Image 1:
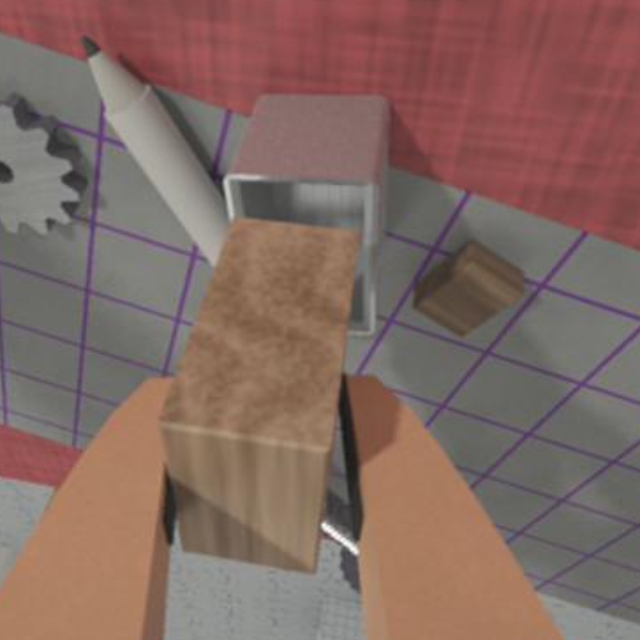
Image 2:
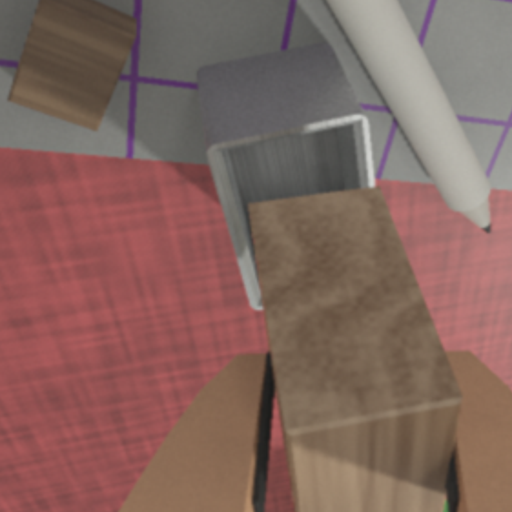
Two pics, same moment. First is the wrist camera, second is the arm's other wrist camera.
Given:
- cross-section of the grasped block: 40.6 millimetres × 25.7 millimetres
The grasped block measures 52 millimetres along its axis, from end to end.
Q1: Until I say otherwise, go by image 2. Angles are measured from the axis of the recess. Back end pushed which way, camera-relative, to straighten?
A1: Toward the camera.
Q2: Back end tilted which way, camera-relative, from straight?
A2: Away from the camera.
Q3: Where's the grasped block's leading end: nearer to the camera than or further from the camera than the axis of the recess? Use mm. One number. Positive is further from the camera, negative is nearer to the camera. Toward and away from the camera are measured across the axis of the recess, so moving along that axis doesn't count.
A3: 2
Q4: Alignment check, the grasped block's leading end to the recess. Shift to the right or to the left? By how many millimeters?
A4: 0 mm
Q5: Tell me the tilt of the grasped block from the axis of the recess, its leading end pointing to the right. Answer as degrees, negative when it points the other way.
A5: 1
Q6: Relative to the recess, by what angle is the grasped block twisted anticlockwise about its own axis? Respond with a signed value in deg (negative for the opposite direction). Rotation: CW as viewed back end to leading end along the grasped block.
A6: -5
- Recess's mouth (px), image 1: (304, 261)
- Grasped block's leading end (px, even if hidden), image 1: (293, 295)
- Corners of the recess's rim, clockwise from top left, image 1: (237, 185), (364, 190), (363, 327), (257, 318)
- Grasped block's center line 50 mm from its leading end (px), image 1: (247, 498)
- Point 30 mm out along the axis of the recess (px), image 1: (281, 358)
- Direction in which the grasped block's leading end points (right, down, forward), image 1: [0.18, -0.67, 0.72]
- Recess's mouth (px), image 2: (304, 221)
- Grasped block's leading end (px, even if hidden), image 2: (318, 268)
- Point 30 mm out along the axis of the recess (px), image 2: (331, 315)
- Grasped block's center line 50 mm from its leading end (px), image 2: (371, 478)
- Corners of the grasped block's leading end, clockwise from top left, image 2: (251, 203), (375, 187), (372, 320), (269, 337)
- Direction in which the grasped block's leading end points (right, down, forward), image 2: [-0.22, -0.67, 0.71]
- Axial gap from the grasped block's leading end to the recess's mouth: 14 mm
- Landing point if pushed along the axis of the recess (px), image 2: (307, 228)
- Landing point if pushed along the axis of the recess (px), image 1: (303, 254)
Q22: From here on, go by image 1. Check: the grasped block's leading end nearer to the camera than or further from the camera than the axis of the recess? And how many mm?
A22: Nearer, 2 mm
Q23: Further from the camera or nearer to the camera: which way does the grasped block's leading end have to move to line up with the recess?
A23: Further
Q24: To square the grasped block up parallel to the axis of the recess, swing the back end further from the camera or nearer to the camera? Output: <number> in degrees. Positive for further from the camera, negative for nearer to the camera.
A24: 2
